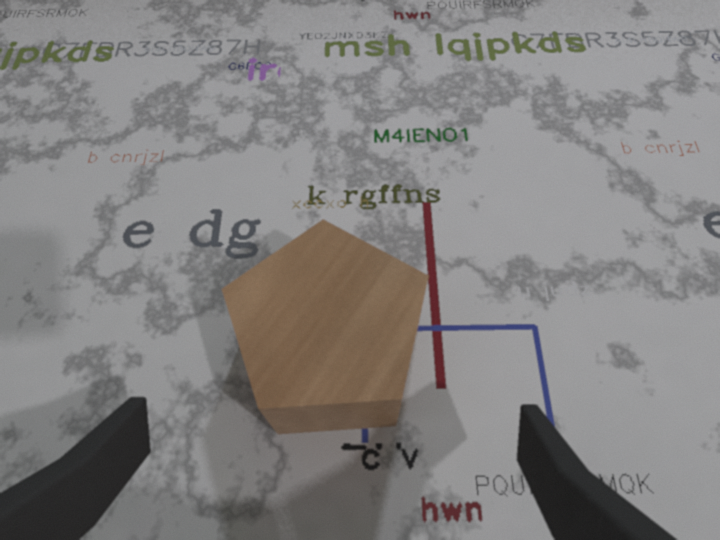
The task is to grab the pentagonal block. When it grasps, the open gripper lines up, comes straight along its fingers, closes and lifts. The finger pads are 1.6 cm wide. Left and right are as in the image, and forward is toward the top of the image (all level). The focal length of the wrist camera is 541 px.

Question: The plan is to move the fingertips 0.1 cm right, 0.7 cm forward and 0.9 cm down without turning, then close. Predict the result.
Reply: It's held firmly, and lifts cleanly.
